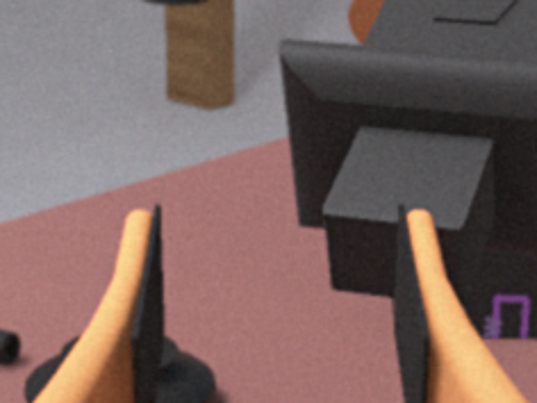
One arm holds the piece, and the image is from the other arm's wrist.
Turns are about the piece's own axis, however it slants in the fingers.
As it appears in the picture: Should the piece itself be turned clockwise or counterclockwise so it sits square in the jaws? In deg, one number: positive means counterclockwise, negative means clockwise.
9
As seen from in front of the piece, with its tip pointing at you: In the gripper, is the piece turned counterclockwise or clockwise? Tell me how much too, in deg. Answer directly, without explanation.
Clockwise, 9°
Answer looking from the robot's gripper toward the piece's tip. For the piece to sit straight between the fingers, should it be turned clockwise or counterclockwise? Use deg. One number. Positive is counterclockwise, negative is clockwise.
-9
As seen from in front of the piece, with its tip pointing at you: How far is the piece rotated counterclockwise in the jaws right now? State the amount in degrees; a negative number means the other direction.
-9
